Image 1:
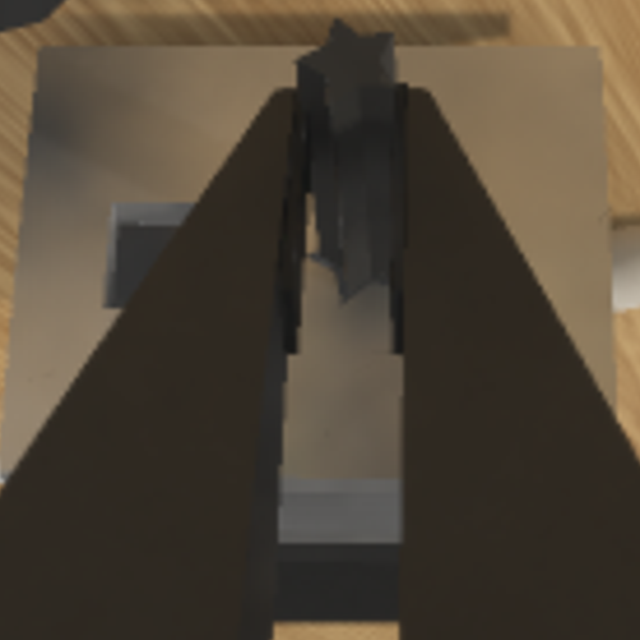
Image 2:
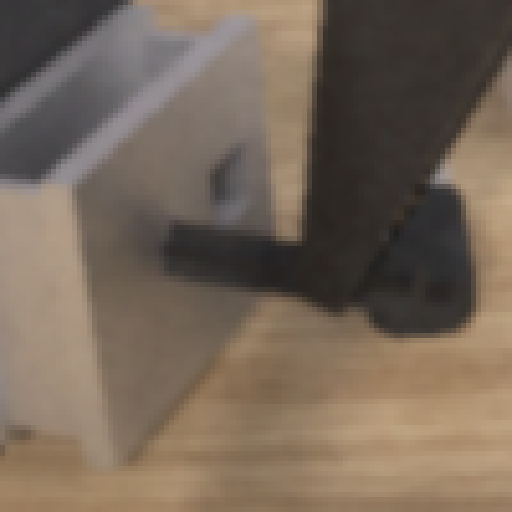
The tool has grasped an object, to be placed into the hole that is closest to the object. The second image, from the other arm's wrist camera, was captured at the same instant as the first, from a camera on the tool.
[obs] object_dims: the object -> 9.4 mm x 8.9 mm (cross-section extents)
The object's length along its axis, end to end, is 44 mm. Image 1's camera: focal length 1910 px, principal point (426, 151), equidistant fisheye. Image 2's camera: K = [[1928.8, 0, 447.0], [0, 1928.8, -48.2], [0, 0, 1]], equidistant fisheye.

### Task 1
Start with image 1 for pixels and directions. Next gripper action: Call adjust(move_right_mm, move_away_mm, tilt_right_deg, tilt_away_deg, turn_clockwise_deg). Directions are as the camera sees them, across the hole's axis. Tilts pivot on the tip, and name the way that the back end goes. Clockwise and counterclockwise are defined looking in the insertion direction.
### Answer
adjust(-0.4, 0.0, 0, 0, 0)
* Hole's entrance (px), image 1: (360, 256)
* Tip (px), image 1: (364, 256)
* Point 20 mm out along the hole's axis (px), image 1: (354, 176)
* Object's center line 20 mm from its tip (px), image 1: (358, 175)
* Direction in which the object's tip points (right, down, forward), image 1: [0.00, 0.46, 0.89]
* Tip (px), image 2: (172, 249)
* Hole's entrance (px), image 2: (173, 248)
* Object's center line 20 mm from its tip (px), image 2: (282, 267)
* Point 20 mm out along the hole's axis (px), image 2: (282, 266)
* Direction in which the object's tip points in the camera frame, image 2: [-0.94, -0.08, 0.33]
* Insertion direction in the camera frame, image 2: [-0.94, -0.08, 0.33]
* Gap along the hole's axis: 0 mm
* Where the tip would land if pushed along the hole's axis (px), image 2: (172, 249)
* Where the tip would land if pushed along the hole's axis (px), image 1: (364, 256)
